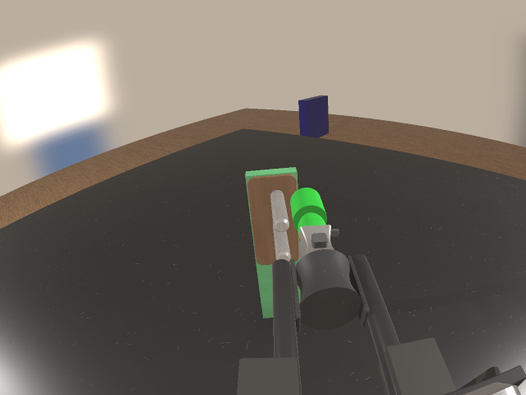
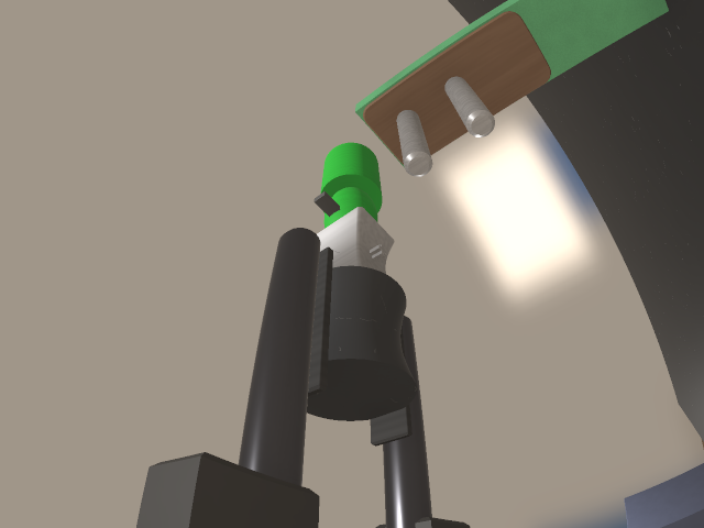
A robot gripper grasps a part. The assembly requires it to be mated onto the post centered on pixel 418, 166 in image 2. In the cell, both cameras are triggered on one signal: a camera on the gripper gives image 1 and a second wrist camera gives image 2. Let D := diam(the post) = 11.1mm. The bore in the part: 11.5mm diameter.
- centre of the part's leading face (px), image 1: (305, 201)
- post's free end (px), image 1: (281, 226)
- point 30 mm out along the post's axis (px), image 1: (285, 252)
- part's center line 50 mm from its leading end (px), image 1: (316, 248)
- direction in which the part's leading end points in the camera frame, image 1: [0.01, -0.46, 0.89]
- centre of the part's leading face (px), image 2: (351, 166)
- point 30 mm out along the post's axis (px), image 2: (428, 210)
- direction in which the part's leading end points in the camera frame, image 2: [0.00, -0.68, 0.73]
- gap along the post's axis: 2 mm
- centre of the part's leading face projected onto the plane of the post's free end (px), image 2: (351, 163)
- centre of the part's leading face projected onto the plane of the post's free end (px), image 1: (305, 199)
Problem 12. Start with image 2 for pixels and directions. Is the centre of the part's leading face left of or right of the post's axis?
left
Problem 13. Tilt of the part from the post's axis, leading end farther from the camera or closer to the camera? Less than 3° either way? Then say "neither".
neither
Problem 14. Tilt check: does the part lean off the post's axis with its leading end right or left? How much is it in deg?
left, 2°
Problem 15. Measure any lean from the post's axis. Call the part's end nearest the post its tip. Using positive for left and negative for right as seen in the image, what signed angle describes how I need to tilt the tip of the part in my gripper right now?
-2°
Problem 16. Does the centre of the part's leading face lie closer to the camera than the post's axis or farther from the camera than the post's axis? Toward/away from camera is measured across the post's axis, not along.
closer
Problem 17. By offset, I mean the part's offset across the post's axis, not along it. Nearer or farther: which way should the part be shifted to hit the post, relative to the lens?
Farther
